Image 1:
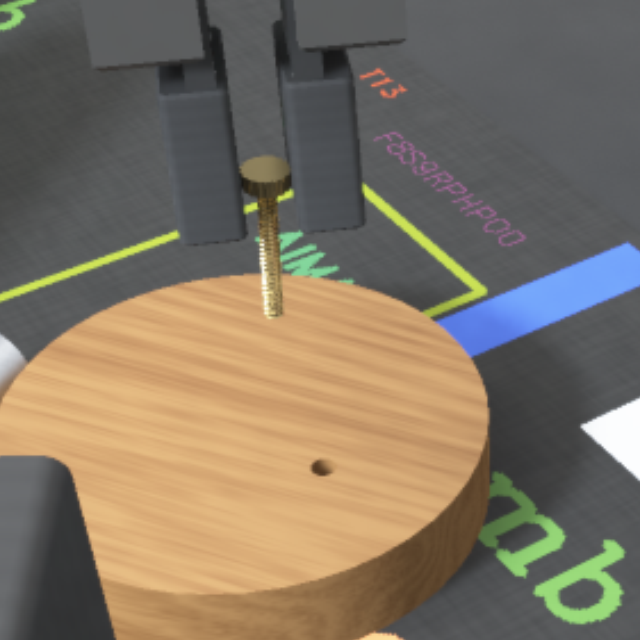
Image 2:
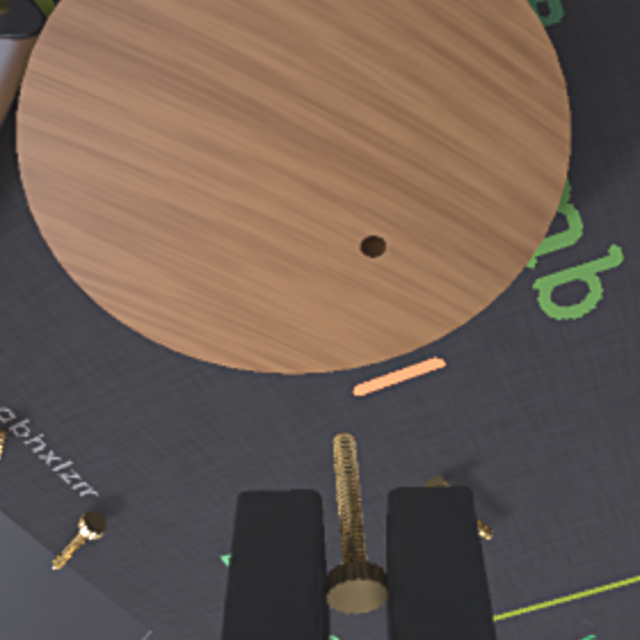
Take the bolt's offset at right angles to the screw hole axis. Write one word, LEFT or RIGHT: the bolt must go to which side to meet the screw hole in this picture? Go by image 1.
RIGHT
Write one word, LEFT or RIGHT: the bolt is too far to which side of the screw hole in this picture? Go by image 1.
LEFT
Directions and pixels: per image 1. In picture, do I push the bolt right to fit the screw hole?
Yes
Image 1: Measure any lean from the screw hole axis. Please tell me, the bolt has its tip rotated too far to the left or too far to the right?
Too far to the left.
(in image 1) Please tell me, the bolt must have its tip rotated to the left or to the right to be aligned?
To the right.
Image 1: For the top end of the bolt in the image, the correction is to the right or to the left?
left
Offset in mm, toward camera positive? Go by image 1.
7 mm
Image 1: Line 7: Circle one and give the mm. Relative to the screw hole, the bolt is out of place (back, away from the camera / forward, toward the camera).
Forward, toward the camera, 7 mm
